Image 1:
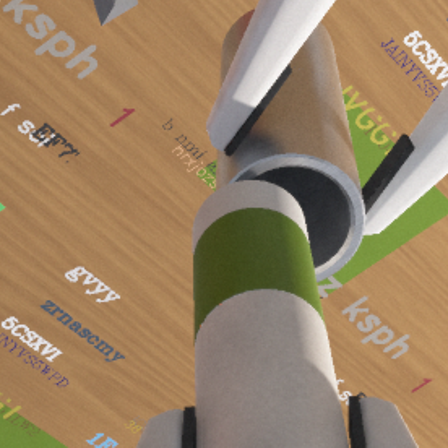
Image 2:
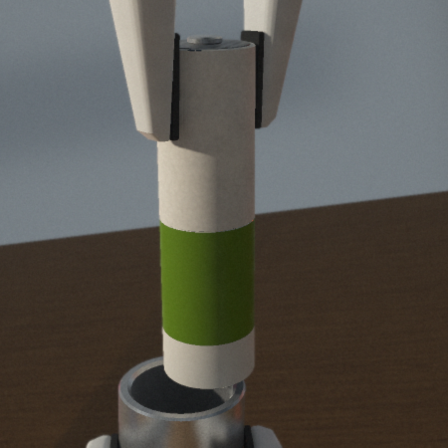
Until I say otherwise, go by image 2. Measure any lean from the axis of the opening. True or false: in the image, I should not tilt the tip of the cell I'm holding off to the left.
False

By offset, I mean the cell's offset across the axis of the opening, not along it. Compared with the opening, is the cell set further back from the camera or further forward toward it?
Further back

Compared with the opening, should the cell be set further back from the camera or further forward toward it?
Further forward

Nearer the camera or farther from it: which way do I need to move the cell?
Nearer the camera.

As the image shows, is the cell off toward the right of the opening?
Yes

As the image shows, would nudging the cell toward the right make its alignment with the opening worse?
Yes

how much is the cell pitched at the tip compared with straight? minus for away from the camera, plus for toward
-2°

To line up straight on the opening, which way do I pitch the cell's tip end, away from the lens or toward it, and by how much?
Toward the lens, 2°

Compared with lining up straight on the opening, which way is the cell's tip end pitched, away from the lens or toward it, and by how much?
Away from the lens, 2°
